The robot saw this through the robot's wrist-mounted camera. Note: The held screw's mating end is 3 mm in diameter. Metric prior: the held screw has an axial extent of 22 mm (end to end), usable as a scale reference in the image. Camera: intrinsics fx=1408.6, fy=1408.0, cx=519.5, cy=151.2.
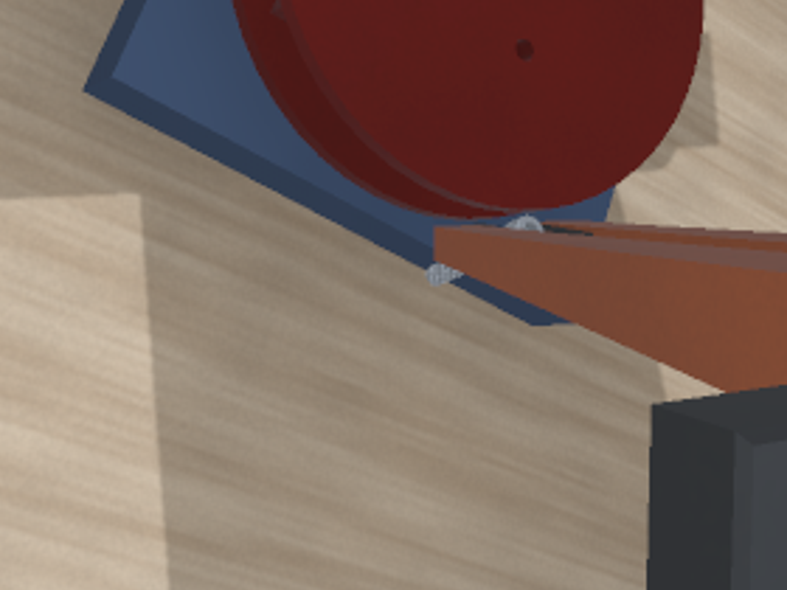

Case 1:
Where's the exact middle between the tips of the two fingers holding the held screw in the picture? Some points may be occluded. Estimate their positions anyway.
(498, 238)
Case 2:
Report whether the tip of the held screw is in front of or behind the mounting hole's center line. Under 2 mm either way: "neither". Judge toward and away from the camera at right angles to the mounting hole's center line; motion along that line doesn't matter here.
in front
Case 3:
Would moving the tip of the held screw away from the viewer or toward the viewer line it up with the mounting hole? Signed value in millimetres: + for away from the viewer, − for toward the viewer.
25
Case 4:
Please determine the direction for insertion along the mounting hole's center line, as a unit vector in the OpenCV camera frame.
[-0.60, 0.13, 0.79]
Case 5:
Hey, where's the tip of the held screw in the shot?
(433, 276)
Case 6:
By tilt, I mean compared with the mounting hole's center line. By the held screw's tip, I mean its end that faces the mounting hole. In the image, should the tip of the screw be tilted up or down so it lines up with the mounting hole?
up
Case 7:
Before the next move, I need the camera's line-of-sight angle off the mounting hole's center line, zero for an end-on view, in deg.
39°
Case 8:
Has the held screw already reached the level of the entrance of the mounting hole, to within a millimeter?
yes
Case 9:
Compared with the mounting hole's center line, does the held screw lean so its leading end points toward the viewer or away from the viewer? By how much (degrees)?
Unclear from this view: somewhere between 34° toward and 1° away. A closer look or another angle would help.
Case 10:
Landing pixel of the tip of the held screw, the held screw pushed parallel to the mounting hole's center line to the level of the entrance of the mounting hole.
(432, 276)
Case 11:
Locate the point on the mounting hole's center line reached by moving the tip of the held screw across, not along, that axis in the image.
(526, 49)
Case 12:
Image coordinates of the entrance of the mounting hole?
(524, 49)
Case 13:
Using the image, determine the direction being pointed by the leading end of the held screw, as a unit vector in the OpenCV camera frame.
[-0.62, 0.32, 0.72]
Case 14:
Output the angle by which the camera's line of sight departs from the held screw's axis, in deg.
39°
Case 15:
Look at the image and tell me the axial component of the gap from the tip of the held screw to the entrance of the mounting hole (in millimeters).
0 mm
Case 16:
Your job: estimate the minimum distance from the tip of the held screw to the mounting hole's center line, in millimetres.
38 mm
